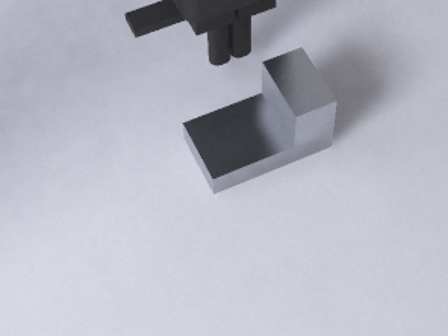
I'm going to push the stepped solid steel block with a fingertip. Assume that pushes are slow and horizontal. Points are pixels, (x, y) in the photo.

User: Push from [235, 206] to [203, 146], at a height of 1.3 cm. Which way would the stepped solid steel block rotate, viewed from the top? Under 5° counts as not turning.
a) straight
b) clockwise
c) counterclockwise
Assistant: b
